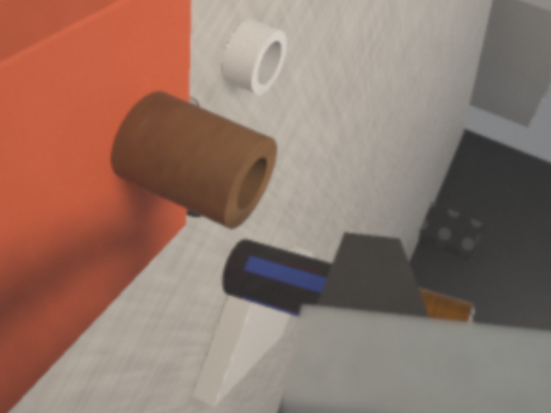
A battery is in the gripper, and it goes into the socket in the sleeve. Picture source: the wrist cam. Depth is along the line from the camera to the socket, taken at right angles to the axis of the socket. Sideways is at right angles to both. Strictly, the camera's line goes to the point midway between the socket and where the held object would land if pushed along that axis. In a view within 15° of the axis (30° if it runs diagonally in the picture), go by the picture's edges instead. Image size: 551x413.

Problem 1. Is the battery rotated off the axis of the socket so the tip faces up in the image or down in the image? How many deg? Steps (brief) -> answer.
Tip at (235, 265)
10 mm back along its center line: (284, 280)
If it were straight, that would be at (282, 288)
The difference has a component of 8.3 px up in the image
At about 5.78 px/mm, that's 8.3 / 5.78 = 1.4 mm
Its tail end leans asin(1.4 / 10) = 8° that way, so its tip points down in the image
Answer: 8° down
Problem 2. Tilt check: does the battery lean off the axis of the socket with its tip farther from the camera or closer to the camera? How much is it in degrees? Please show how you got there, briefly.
Tip at (235, 265)
10 mm back along its center line: (284, 280)
If it were straight, that would be at (282, 288)
The difference has a component of 1.2 px closer to the camera
At about 1.23 px/mm, that's 1.2 / 1.23 = 1.0 mm
Its tail end leans asin(1.0 / 10) = 6° that way, so its tip points farther from the camera
Answer: 6° farther
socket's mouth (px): (252, 183)
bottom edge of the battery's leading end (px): (225, 293)
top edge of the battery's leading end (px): (244, 239)
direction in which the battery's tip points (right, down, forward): [-0.95, -0.20, 0.25]
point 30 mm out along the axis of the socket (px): (391, 245)
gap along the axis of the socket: 5.0 mm
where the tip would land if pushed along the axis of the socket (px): (212, 254)
